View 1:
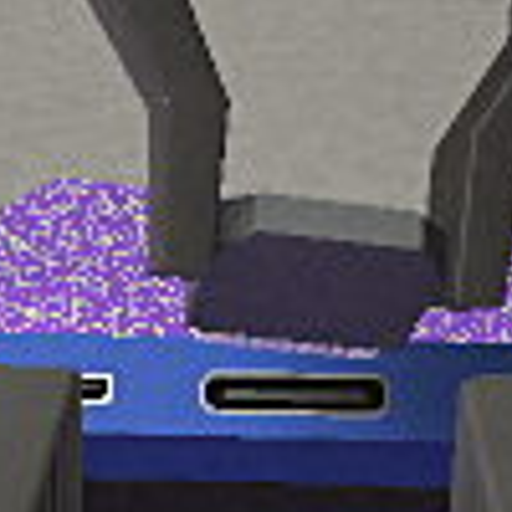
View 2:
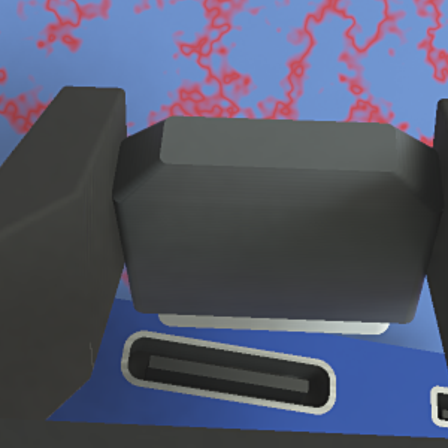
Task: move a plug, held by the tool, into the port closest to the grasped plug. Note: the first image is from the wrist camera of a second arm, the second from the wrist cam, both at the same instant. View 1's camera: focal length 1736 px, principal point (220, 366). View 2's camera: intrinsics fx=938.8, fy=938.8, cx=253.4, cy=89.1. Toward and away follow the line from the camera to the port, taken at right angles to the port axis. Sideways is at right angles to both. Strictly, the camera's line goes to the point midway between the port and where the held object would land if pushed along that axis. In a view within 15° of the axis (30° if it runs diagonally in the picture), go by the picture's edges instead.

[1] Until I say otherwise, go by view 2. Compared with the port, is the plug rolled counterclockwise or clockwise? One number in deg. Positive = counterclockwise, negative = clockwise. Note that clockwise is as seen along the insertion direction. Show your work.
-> Across its leading end, its midline runs from (159, 305) to (388, 314)
Matched to the port, that would run from (159, 302) to (388, 317)
So it's rolled about 2° counterclockwise
Final answer: 2

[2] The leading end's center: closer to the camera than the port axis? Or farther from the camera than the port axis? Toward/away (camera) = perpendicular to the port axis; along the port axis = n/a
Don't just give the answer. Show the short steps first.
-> View 2: leading end at (273, 309), port at (230, 372)
View 1: leading end at (286, 334), port at (294, 393)
Let g be the gap along the axis, d the offset away from view 2's camera, and s the offset to the right in view 2
s ≈ 0.9 mm
In view 2 it looks 10.8 mm out along the axis: 0.39 g + 0.92 d - 0.01 s = 10.8
In view 1 it looks 10.7 mm out along the axis: 0.5 g - 0.78 d + 0.37 s = 10.7
Solving: g = 23.5 mm, d = 1.8 mm
Final answer: farther

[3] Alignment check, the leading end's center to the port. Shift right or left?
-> left

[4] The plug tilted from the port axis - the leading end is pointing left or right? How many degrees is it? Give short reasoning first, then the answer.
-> Leading end at (273, 309)
30 mm back along its center line: (277, 191)
If it were straight, that would be at (330, 212)
The difference has a component of 56.5 px left
At about 8.17 px/mm, that's 56.5 / 8.17 = 6.9 mm
Its tail end leans asin(6.9 / 30) = 13° that way, so its leading end points right
Final answer: right, 13 degrees
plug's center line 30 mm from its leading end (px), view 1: (325, 251)
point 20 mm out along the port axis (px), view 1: (294, 338)
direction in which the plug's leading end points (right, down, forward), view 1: [-0.18, 0.44, 0.88]
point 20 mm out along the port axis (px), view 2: (257, 326)
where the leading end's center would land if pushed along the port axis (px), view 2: (240, 366)
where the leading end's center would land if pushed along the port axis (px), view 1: (286, 399)

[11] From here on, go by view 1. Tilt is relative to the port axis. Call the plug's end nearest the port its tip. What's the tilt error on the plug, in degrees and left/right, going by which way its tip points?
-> 13° left

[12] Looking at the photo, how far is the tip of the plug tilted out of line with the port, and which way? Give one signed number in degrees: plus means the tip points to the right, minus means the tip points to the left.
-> -13°
